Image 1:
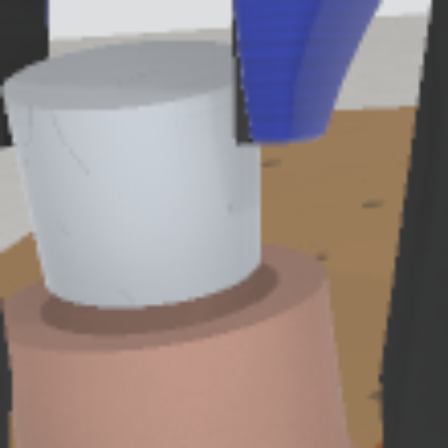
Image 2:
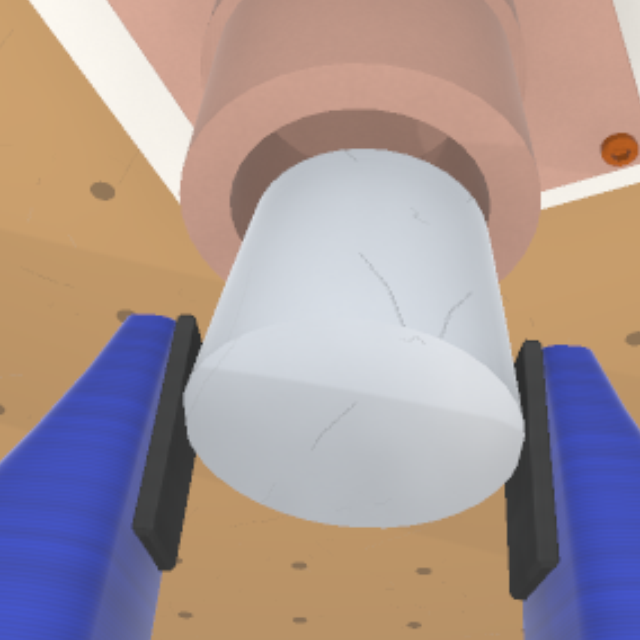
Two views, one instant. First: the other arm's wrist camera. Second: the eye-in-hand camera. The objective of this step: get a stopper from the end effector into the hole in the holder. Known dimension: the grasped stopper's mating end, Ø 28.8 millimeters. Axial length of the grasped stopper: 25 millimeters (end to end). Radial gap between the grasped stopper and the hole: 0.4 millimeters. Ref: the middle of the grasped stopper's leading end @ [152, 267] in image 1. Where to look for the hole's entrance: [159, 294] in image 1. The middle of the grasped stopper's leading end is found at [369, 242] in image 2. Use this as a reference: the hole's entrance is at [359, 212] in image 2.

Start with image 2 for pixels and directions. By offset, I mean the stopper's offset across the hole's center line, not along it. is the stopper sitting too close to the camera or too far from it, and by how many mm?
too far from the camera, 2 mm
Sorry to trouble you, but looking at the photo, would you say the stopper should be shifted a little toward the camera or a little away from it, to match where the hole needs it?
toward
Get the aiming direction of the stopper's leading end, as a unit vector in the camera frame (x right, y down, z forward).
[0.08, -0.57, 0.82]
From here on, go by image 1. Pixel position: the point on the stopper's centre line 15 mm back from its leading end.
[138, 150]
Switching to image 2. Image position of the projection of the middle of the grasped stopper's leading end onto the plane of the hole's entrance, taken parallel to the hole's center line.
[369, 225]
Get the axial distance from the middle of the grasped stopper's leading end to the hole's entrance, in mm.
3
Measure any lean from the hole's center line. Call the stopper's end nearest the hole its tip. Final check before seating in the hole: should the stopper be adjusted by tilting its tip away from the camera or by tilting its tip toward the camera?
It should be adjusted by tilting its tip 2.2° toward the camera.
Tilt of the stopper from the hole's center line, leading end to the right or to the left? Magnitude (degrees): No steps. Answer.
3.3° right
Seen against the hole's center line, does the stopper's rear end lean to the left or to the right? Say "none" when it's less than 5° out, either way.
none
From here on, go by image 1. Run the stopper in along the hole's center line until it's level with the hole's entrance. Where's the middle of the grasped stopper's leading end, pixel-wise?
[156, 289]
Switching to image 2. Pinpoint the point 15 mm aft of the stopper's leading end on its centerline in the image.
[359, 348]
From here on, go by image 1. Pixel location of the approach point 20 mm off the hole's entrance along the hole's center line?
[134, 135]
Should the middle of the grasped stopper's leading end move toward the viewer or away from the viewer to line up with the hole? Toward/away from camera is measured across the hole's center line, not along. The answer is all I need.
Toward
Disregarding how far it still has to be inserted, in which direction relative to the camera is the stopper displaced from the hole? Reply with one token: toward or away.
away
